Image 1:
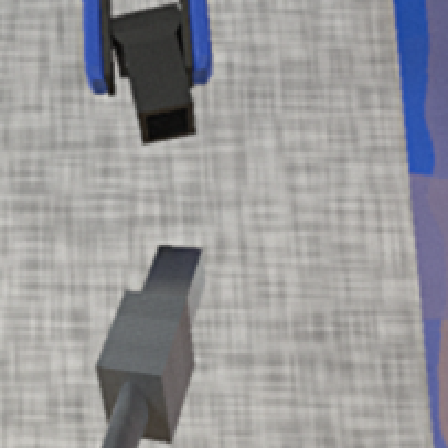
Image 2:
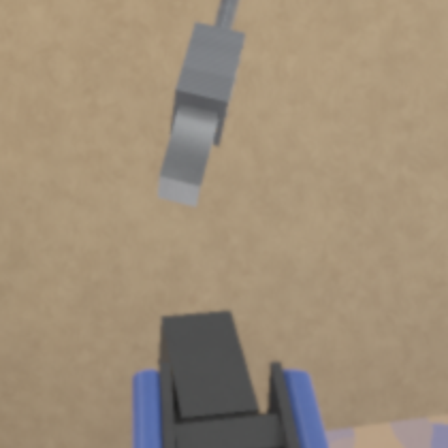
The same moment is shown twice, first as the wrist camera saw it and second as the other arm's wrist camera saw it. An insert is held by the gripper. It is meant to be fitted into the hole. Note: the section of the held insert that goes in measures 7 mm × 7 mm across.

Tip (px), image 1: (182, 262)
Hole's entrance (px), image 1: (167, 124)
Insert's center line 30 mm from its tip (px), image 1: (134, 404)
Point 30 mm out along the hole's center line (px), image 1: (202, 270)
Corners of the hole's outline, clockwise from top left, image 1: (145, 116), (186, 107), (189, 131), (148, 140)
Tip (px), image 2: (178, 192)
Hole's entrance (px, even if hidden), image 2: (193, 337)
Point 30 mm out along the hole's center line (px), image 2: (159, 193)
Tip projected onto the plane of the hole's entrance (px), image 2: (214, 329)
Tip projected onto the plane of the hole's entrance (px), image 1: (151, 123)
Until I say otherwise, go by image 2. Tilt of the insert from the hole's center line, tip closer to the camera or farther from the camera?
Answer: Farther
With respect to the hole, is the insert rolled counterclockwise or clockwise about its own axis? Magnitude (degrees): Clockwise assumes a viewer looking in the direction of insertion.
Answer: Counterclockwise, 2 degrees
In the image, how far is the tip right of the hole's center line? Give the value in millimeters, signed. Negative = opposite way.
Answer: 3.0
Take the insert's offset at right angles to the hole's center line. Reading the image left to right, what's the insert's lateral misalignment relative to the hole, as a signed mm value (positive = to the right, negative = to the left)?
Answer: +3.0 mm
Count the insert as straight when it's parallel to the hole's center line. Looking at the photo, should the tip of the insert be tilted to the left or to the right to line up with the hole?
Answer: To the right.
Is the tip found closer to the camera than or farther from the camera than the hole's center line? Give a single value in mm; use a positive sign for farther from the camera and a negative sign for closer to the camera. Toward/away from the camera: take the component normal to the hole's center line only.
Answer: -0.6
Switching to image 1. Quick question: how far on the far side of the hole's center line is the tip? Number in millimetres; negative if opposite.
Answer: -1.4
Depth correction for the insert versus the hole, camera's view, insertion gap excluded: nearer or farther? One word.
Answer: farther
